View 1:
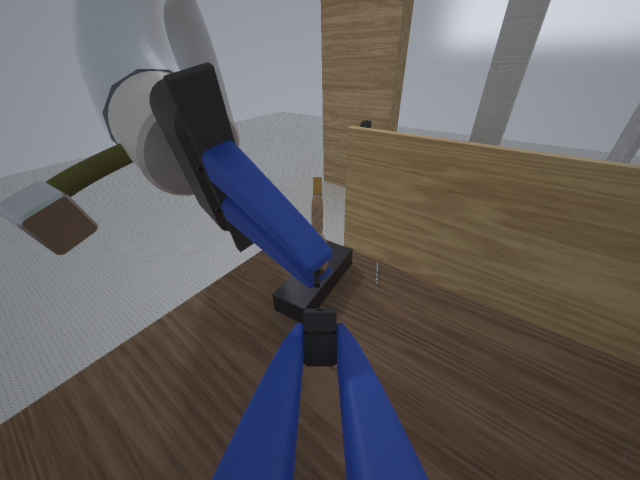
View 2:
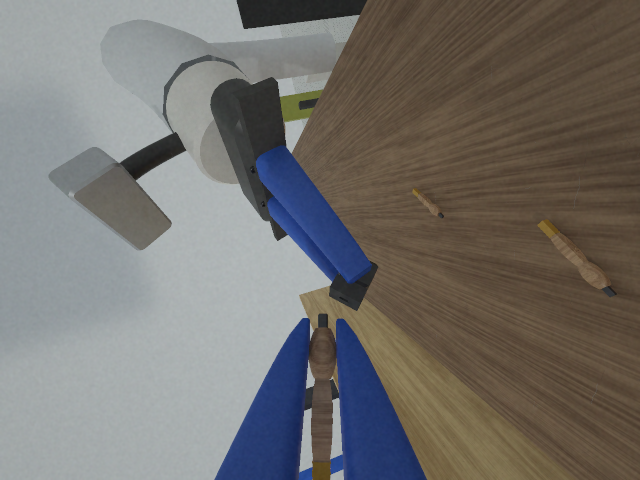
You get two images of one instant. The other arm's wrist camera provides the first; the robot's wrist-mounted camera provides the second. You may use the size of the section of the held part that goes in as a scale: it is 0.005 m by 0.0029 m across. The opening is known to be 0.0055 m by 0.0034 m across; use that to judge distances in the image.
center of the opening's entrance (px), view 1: (319, 310)
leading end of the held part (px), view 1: (316, 285)
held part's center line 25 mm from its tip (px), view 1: (317, 242)
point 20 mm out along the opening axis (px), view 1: (319, 269)
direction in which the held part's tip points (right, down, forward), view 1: [0.00, 0.81, -0.59]
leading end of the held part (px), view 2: (323, 314)
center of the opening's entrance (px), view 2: (343, 299)
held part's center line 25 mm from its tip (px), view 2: (322, 369)
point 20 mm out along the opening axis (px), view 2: (325, 334)
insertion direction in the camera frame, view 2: [0.49, -0.76, 0.43]
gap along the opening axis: 12 mm
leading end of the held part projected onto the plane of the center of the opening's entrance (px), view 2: (334, 293)
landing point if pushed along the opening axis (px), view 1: (316, 311)
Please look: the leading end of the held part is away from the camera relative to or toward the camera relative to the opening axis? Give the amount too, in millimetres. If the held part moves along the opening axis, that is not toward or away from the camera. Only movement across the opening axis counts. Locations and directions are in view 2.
toward, 1 mm
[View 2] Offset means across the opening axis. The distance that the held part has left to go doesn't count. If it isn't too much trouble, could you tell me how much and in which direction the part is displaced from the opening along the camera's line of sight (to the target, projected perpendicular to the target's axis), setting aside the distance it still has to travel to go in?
1 mm toward the camera
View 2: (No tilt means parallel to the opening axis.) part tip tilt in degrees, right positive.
-28
